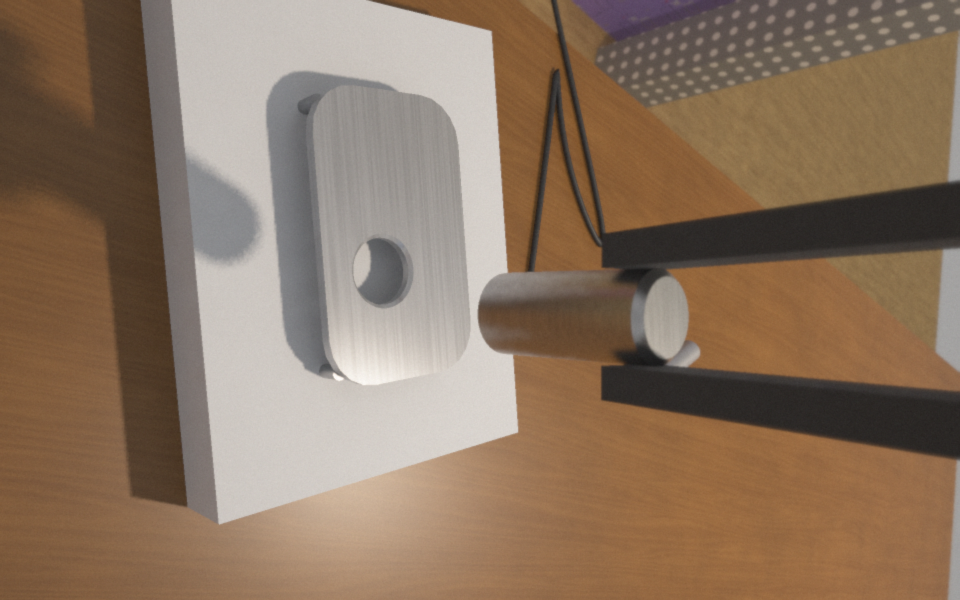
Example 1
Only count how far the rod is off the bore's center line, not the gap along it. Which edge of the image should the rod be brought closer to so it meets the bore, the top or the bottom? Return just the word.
top
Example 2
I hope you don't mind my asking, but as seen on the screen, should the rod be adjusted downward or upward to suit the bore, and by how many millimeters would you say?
Upward, 14.3 mm
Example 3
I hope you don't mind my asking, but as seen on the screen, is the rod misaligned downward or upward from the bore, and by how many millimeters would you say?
Downward, 14.3 mm
